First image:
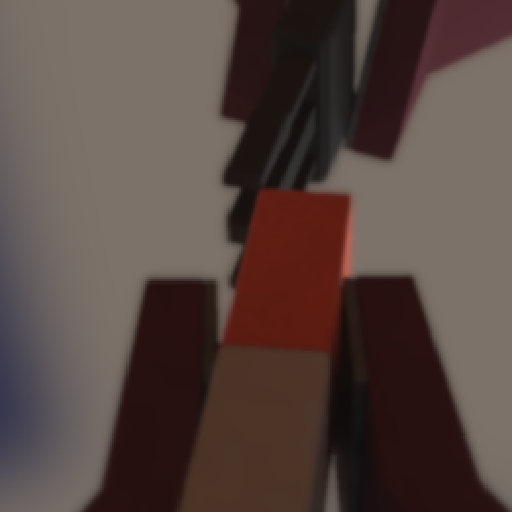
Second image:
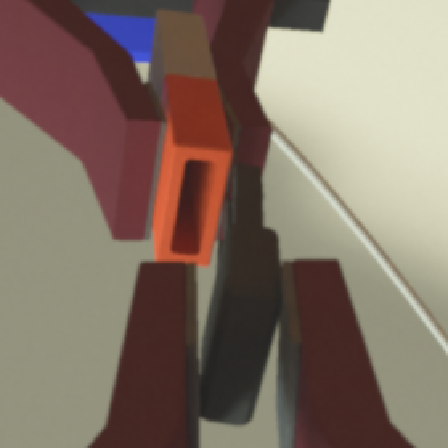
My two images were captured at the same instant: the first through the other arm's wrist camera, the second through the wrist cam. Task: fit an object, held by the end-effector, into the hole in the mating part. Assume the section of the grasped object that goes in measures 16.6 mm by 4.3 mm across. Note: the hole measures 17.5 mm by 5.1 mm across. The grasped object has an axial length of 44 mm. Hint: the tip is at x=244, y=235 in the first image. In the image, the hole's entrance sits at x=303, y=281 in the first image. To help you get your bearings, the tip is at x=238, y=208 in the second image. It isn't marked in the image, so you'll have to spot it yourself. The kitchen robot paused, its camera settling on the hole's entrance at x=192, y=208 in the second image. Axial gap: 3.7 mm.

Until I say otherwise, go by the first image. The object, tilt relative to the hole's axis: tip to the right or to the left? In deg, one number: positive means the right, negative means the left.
-6
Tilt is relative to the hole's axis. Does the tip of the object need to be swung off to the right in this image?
Yes.
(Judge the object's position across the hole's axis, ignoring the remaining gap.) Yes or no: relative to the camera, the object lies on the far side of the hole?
No
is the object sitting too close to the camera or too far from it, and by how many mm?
too close to the camera, 1.7 mm
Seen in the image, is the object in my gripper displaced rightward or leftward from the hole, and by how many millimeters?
Leftward, 7.2 mm
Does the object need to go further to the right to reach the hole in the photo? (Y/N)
Y
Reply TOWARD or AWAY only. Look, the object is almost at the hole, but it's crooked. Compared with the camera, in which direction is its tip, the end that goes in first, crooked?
AWAY
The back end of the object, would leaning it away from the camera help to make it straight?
Yes
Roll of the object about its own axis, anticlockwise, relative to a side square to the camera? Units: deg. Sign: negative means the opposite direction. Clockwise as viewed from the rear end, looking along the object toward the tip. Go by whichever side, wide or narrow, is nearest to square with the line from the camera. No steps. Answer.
-22
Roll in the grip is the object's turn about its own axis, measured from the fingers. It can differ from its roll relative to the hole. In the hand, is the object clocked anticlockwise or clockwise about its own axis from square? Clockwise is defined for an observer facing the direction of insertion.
clockwise
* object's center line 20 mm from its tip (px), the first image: x=287, y=138
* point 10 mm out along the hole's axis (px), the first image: x=312, y=232
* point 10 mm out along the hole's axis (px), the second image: x=197, y=241
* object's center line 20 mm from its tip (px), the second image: x=238, y=268
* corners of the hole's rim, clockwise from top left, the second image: x=185, y=158, x=217, y=161, x=199, y=256, x=169, y=253
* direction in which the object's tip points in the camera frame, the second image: [0.04, -0.58, 0.82]
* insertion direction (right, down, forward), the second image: [-0.07, -0.65, 0.76]
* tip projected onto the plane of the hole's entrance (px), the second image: x=236, y=197
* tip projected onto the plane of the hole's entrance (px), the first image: x=240, y=253
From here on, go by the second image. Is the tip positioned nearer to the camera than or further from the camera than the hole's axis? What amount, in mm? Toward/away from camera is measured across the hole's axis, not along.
0.6 mm nearer
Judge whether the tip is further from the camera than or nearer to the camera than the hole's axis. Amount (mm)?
0.6 mm nearer
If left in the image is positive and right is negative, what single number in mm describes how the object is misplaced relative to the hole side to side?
-7.3 mm
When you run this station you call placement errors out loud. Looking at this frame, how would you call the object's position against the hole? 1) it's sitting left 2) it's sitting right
2
